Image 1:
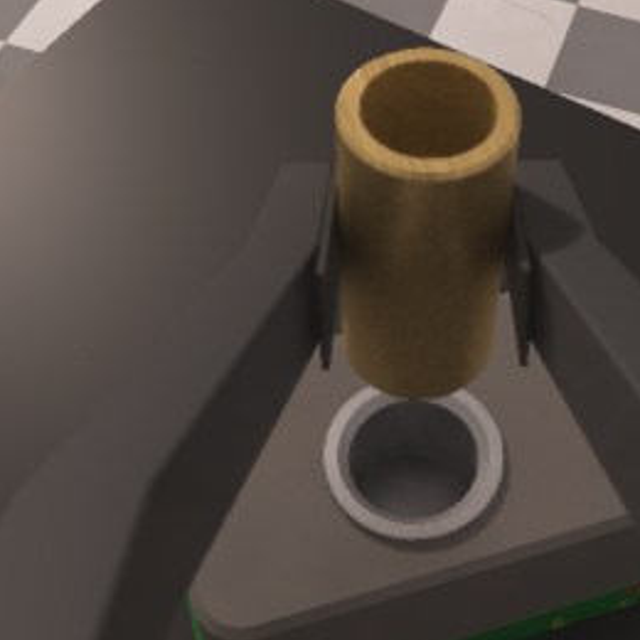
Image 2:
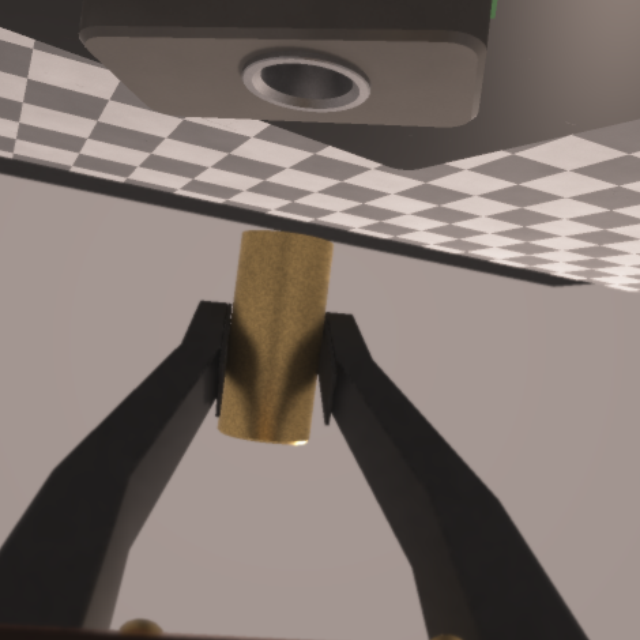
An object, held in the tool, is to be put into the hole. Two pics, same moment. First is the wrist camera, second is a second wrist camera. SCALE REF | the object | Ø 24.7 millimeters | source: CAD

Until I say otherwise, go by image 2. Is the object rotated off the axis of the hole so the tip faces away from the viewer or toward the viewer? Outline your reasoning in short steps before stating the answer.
If it were straight, the object would be seen about 80° from end-on
It's seen about 82° from end-on
Its back end leans 82 - 80 = 2° away from the viewer, so its tip points toward the viewer
So: Toward
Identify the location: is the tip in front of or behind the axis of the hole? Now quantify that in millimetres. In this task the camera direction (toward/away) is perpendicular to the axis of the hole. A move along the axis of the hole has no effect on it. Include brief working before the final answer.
Image 2: tip at (288, 239), hole at (305, 87)
Image 1: tip at (418, 335), hole at (414, 452)
Let g be the gap along the axis, d the offset away from image 2's camera, and s the offset to the right in image 2
s ≈ 0.0 mm
In image 2 it looks 38.2 mm out along the axis: 0.93 g + 0.38 d = 38.2
In image 1 it looks 18.9 mm out along the axis: 0.46 g + 0.89 d - 0.08 s = 18.9
Solving: g = 41.1 mm, d = 0.0 mm
So: 0.0 mm
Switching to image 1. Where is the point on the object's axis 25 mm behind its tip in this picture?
(422, 240)
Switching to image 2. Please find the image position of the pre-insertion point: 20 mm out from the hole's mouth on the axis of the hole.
(297, 160)
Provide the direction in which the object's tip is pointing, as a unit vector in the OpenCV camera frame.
[0.13, -0.99, 0.00]
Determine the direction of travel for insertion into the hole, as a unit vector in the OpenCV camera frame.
[0.12, -0.99, 0.04]
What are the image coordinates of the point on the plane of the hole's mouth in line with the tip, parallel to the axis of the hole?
(305, 87)
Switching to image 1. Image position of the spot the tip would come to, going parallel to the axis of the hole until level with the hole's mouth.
(414, 452)
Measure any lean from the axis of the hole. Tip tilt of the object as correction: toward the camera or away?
As correction, the tip should be tilted 2° away from the camera.
